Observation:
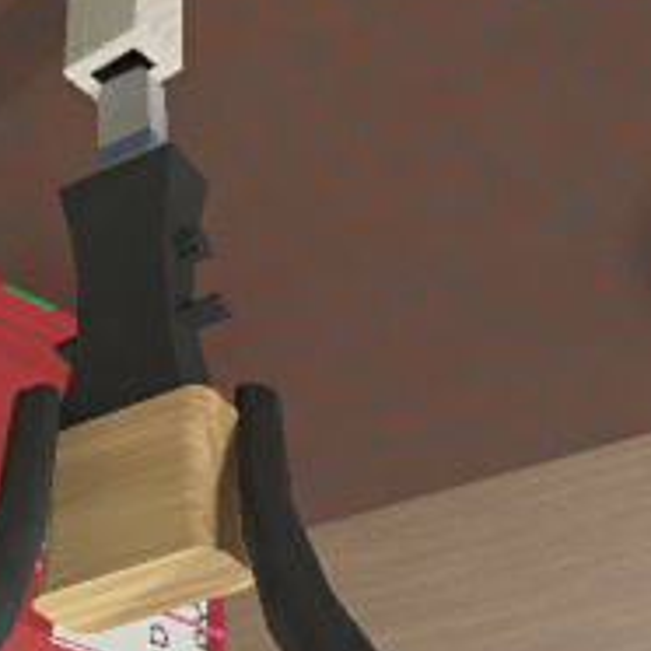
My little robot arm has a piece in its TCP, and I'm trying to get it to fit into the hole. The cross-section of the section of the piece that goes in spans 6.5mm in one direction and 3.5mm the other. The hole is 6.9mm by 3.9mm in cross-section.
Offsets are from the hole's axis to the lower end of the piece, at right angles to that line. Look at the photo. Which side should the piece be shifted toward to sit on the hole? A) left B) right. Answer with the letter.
A
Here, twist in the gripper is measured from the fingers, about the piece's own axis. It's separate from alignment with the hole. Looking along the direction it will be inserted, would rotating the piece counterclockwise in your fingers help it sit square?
No
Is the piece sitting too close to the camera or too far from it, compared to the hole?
Too far
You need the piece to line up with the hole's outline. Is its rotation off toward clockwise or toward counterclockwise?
It's off toward clockwise.
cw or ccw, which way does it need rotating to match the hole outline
ccw
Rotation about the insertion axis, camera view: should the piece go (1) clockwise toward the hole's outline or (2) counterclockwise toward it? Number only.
2
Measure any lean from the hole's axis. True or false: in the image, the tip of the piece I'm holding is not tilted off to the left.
False
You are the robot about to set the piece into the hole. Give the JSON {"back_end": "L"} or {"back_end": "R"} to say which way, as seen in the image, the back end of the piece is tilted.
{"back_end": "R"}
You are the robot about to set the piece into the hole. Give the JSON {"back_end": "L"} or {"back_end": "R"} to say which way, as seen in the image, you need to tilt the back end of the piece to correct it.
{"back_end": "L"}
